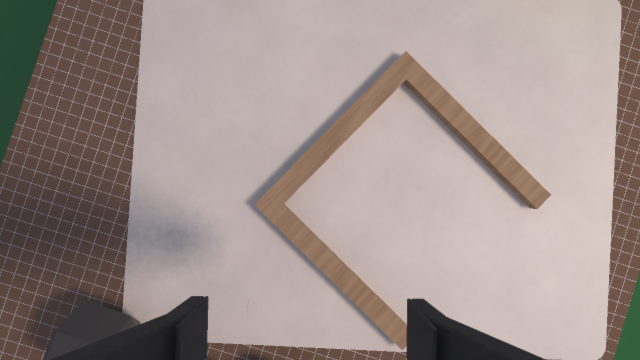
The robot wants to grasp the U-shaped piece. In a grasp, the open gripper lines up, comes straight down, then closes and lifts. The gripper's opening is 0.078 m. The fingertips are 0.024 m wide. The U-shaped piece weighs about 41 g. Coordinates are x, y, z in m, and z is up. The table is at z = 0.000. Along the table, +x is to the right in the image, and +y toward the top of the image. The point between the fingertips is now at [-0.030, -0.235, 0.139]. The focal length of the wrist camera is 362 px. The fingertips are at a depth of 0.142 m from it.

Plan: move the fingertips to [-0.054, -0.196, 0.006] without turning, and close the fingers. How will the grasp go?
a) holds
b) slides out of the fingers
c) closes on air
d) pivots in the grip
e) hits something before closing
a

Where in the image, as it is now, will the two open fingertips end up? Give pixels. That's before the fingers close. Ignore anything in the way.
[227, 206] and [329, 208]

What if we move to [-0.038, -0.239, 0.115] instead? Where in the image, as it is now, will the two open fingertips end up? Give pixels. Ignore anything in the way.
[205, 314] and [375, 316]

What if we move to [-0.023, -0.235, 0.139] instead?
[226, 326] and [424, 328]

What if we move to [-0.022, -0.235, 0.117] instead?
[239, 307] and [410, 309]

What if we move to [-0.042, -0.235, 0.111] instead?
[200, 302] and [366, 304]
